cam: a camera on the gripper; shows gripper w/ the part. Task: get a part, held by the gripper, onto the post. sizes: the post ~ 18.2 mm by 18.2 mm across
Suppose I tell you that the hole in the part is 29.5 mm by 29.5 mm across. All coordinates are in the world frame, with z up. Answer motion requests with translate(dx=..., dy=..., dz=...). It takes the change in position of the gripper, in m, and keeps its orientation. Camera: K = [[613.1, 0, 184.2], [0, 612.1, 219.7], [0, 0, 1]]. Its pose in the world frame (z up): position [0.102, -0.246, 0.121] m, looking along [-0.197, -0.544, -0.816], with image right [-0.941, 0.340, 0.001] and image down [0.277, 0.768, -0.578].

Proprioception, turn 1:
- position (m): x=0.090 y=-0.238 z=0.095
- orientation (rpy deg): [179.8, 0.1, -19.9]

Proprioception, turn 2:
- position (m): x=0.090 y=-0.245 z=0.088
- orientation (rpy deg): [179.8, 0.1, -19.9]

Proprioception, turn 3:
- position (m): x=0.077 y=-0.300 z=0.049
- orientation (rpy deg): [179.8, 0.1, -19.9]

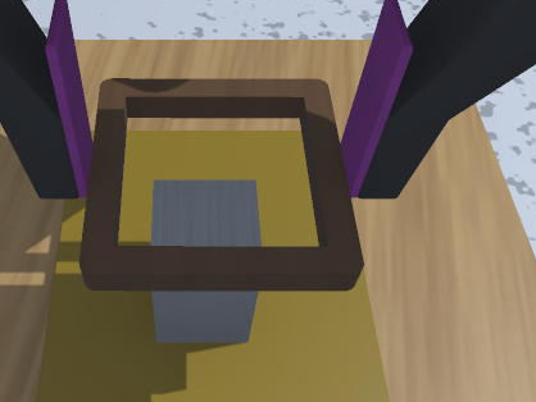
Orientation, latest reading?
[179.8, 0.1, -19.9]
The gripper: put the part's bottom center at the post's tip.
translate(dx=0.002, dy=0.000, dz=-0.009)
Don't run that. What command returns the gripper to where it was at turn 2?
translate(dx=0.013, dy=0.055, dz=0.039)
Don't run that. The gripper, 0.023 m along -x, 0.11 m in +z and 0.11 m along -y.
translate(dx=-0.023, dy=-0.110, dz=0.110)
